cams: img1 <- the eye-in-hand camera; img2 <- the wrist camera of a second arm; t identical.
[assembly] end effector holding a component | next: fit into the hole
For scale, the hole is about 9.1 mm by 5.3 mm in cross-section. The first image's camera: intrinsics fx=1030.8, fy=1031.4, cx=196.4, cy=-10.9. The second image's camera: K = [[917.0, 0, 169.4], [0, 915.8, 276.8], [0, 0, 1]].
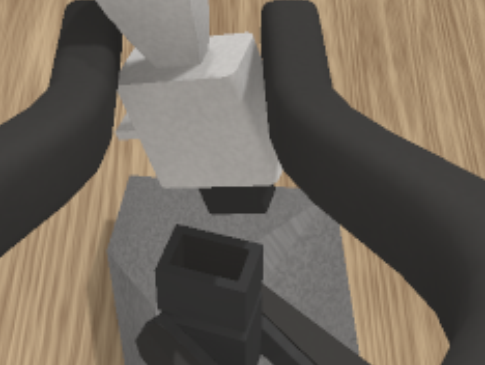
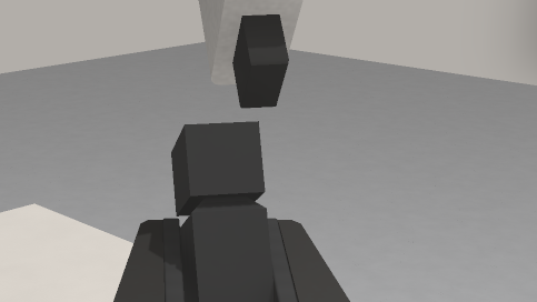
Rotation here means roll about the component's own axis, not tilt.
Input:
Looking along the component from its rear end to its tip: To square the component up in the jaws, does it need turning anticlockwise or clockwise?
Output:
anticlockwise

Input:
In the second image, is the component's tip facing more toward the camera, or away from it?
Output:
toward

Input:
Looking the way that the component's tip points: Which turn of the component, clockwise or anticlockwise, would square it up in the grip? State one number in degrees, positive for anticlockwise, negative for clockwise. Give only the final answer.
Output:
21
